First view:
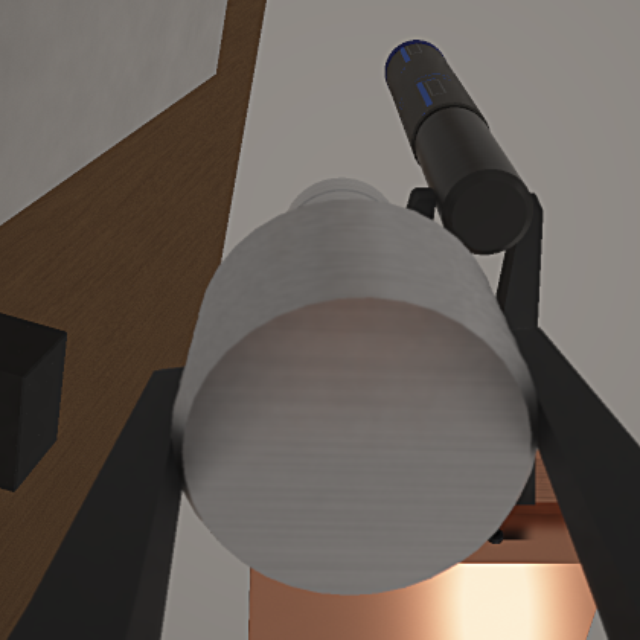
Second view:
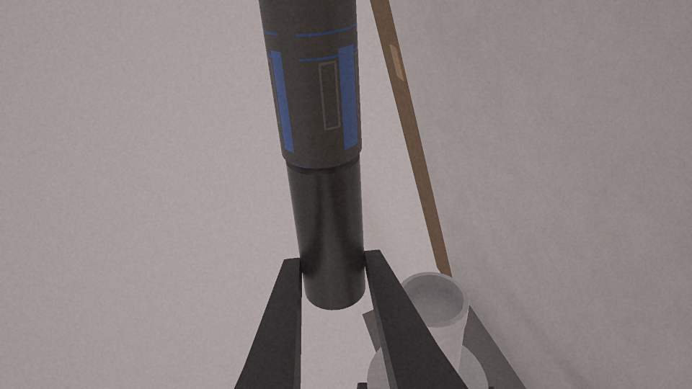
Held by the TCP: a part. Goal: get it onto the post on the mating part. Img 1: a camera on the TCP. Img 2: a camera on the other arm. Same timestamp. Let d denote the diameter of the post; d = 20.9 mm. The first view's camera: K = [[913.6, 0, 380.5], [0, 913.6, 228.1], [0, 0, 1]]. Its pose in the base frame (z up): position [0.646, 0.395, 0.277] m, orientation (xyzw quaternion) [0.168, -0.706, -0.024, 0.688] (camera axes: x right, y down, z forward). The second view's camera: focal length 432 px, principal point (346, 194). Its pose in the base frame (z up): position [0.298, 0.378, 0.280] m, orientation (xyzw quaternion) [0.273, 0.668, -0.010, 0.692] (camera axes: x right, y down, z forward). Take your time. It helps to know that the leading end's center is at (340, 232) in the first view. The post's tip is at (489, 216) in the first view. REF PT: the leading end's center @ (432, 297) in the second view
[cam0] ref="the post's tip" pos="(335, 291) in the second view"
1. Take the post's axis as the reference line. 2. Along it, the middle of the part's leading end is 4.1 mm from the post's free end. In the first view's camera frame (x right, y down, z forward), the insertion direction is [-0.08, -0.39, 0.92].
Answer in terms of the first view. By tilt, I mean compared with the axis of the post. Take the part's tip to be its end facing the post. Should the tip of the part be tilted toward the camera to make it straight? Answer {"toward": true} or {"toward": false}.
{"toward": true}
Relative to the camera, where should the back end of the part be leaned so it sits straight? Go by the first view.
Away from the camera
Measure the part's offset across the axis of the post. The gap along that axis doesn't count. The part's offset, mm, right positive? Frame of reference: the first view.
-32.1 mm
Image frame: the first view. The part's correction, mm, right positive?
32.1 mm
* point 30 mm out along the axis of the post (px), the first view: (519, 275)
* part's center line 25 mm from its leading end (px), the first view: (344, 278)
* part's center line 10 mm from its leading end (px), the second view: (430, 316)
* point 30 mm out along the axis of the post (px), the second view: (341, 347)
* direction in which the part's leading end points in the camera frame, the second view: [-0.07, -0.81, -0.58]
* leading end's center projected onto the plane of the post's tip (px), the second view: (432, 288)
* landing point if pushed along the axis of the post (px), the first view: (339, 225)
